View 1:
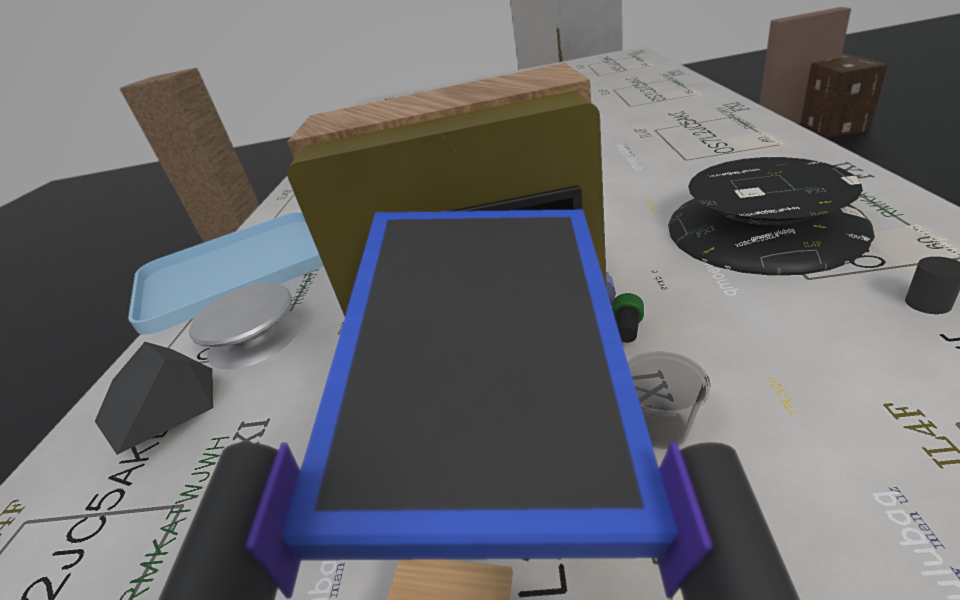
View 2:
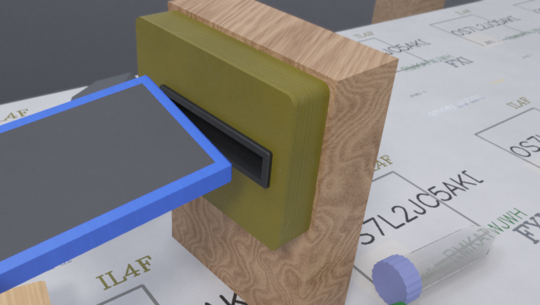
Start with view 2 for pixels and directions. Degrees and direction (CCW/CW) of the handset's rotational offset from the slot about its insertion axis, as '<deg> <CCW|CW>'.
9 CW
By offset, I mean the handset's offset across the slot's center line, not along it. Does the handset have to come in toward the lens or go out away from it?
out
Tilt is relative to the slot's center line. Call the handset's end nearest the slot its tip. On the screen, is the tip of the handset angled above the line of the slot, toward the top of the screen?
Yes
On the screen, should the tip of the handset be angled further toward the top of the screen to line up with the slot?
No
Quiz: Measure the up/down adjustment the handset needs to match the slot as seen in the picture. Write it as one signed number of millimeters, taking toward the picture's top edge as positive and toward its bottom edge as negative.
-7 mm
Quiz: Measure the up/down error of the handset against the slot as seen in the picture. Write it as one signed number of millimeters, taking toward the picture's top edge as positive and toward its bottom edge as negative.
+7 mm
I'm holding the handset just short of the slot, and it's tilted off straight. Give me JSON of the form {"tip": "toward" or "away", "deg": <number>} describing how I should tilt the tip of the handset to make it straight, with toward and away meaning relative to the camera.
{"tip": "away", "deg": 9}
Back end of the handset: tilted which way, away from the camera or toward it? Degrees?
Away from the camera, 9°
